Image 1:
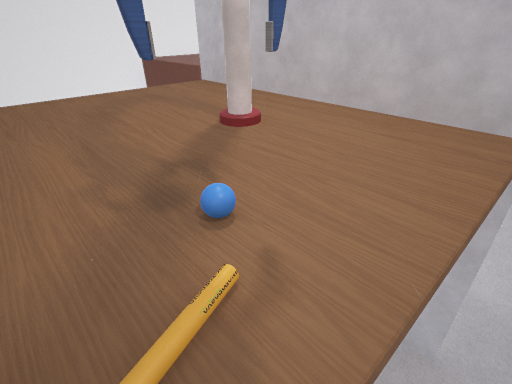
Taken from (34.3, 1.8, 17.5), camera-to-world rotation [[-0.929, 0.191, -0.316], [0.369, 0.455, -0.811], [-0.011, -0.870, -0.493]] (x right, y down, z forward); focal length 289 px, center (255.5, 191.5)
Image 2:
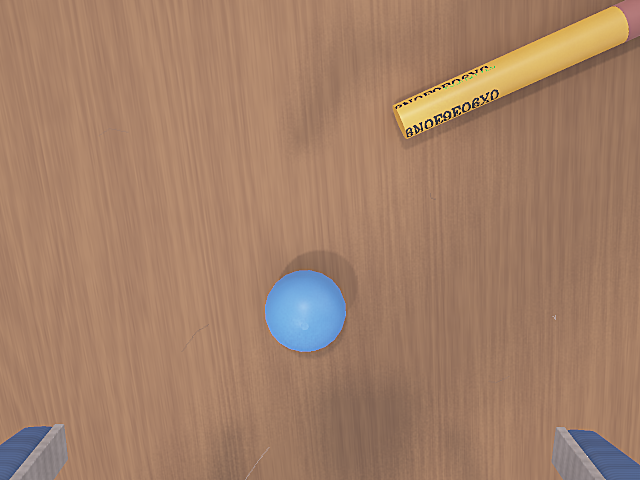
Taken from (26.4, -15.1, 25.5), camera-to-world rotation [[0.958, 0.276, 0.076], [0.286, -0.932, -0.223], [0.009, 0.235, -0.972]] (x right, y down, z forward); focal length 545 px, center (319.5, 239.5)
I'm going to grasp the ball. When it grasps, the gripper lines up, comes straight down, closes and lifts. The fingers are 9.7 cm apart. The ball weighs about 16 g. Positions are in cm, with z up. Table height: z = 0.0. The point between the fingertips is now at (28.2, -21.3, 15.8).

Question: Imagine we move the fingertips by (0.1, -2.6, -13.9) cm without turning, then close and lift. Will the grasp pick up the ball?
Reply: Yes.

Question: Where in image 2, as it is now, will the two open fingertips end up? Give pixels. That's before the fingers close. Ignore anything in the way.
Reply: (193, 308) and (405, 310)

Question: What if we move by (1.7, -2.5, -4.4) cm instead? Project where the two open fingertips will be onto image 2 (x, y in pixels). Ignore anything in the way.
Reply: (175, 437) and (507, 439)

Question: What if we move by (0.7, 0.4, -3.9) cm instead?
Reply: (158, 348) and (518, 351)

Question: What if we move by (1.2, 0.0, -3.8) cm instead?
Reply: (174, 368) and (535, 371)

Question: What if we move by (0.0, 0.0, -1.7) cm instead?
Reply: (99, 397) and (521, 400)
